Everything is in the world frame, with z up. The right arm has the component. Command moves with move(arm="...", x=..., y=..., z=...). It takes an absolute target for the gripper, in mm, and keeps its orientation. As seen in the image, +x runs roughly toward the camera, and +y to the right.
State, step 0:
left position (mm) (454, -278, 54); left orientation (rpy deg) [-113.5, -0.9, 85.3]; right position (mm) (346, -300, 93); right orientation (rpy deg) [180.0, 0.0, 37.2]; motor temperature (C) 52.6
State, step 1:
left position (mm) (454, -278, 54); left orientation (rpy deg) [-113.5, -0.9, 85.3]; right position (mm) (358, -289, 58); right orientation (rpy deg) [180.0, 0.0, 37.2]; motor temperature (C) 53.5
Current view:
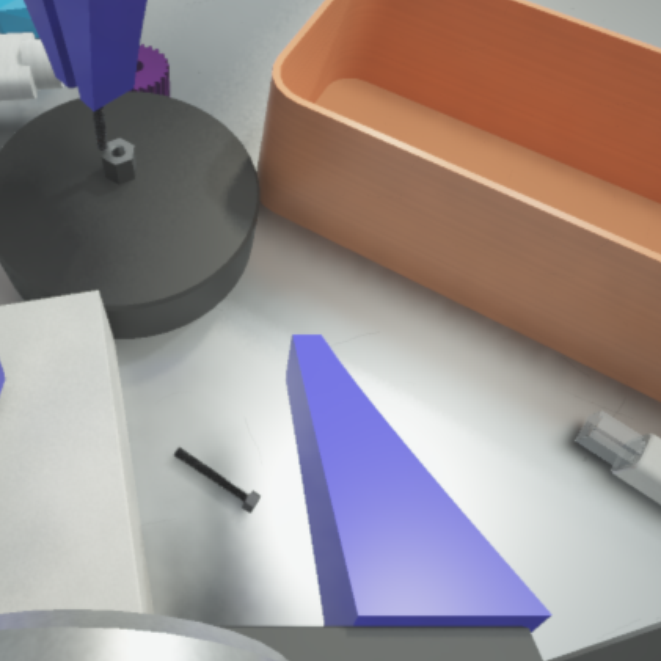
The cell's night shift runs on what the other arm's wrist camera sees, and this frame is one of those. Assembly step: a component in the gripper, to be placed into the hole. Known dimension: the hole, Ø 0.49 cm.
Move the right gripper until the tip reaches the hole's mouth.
move(arm="right", x=359, y=-284, z=57)
